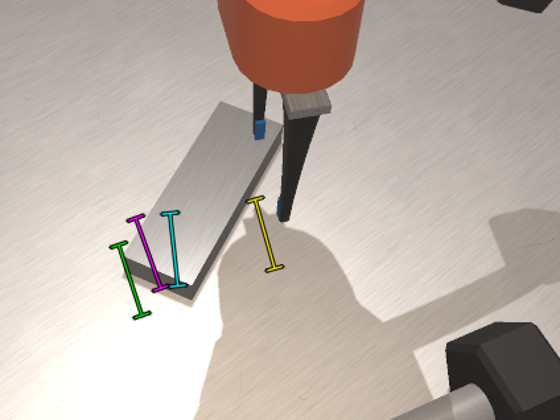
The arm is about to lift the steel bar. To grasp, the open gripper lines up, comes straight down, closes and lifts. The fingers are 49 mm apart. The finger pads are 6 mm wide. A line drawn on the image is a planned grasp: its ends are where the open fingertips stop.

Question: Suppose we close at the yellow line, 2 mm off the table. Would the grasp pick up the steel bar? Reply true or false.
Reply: false
